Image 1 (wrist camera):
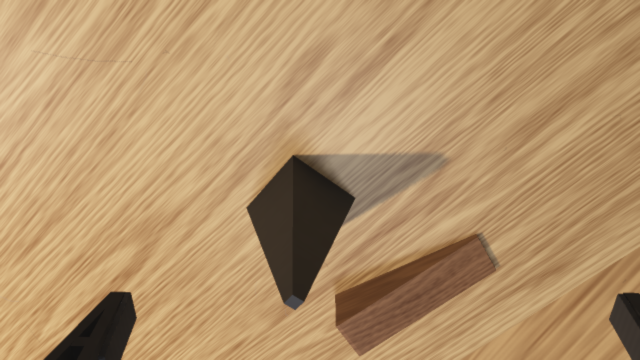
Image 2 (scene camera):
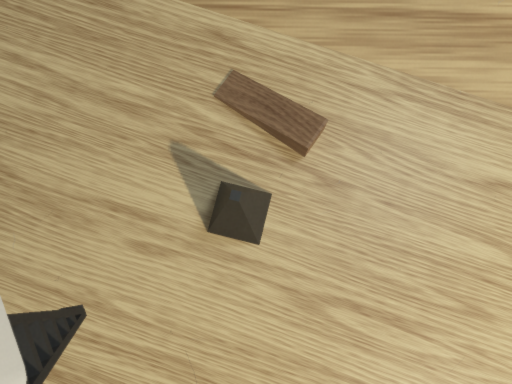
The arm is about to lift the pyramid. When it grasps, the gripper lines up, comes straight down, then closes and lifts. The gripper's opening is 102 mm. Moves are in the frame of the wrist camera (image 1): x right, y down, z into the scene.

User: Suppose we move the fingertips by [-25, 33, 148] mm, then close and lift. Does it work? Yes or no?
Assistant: No

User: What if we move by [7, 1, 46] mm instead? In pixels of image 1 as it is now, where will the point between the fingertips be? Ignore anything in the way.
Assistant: [383, 275]
